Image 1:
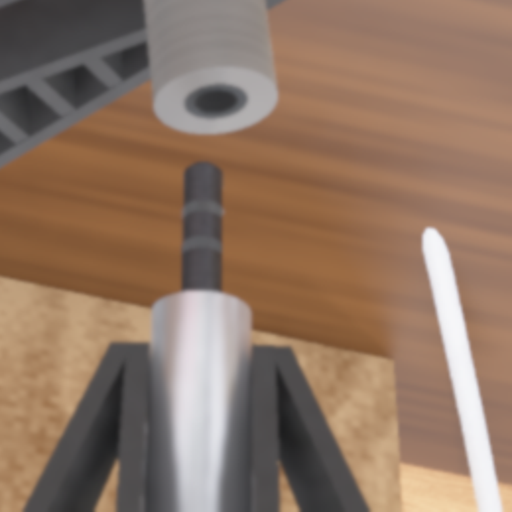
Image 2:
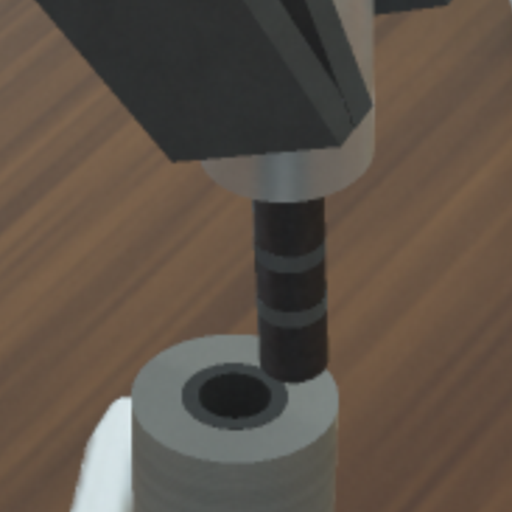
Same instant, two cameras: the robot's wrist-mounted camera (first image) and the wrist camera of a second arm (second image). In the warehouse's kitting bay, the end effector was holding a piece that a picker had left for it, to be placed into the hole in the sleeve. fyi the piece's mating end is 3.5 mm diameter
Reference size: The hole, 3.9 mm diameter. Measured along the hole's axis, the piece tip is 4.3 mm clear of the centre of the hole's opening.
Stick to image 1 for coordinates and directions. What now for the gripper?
Tilt the piece's rear end 6.1 degrees right, pivoting on its tip. Shift the piece 2 mm right and 4 mm toward the camera. Then slide it straight in.
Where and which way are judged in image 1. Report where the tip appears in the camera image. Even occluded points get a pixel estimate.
(203, 168)
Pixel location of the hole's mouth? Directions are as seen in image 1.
(215, 101)
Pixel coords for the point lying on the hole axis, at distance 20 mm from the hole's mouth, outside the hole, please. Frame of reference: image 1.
(239, 308)
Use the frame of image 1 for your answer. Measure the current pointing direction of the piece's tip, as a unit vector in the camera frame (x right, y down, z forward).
[0.03, -0.83, 0.56]
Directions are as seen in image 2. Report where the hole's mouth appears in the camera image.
(234, 396)
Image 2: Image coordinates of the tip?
(294, 367)
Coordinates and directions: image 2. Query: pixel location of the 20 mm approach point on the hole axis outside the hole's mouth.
(238, 66)
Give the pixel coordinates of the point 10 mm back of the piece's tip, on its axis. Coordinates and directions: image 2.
(288, 213)
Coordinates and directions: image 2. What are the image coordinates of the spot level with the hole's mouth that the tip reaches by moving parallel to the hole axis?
(292, 434)
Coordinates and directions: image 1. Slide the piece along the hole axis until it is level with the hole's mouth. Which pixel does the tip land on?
(198, 126)
